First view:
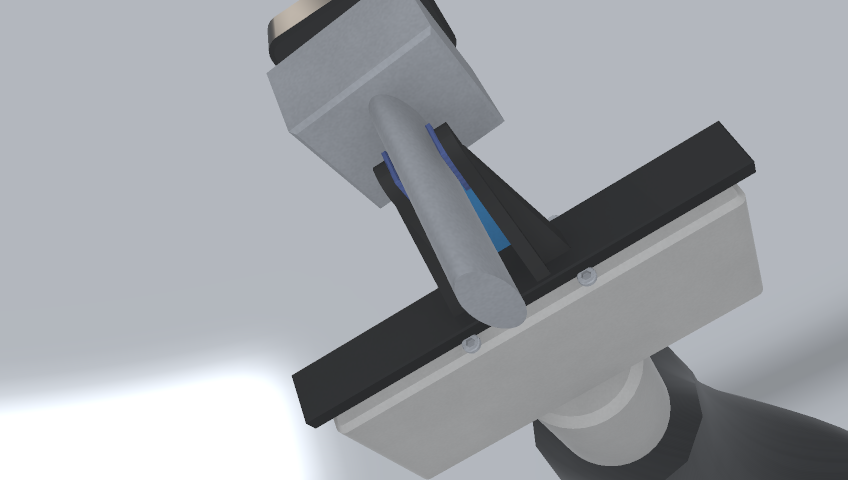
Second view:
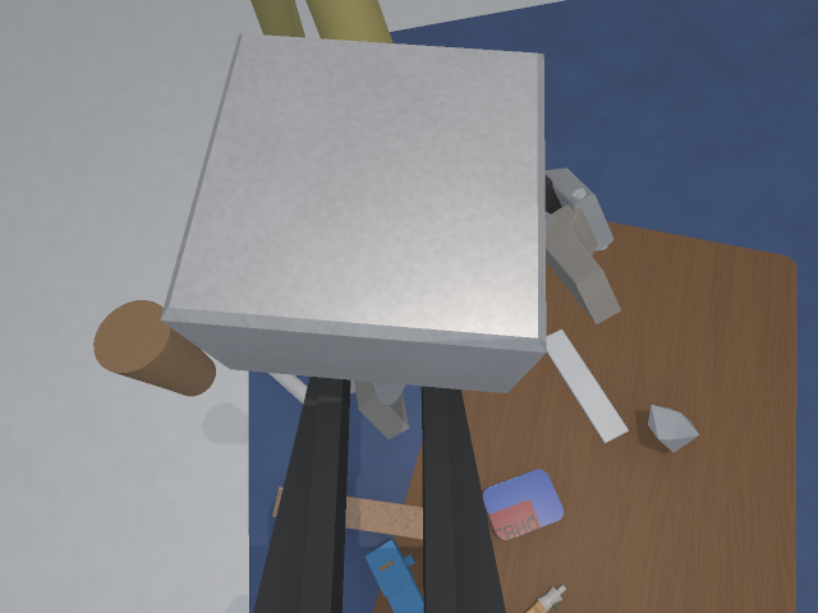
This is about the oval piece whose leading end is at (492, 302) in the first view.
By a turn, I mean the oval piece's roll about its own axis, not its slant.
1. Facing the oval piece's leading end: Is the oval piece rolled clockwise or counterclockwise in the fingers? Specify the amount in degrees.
counterclockwise, 5.0 degrees
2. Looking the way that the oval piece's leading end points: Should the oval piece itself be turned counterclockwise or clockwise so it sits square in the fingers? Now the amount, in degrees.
counterclockwise, 5.0 degrees
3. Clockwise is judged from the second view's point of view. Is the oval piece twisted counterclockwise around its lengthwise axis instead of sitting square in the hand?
no
